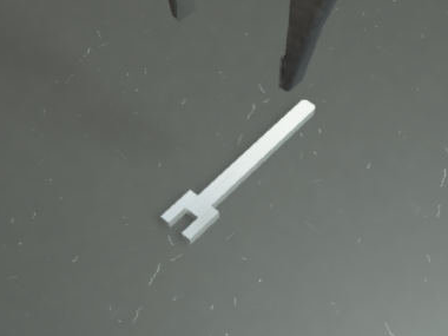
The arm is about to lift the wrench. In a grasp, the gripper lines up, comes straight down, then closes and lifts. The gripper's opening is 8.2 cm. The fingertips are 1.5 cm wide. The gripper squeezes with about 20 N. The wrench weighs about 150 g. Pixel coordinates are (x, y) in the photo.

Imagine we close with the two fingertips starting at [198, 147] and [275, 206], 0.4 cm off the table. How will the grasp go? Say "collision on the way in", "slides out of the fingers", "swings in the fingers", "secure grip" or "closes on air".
secure grip
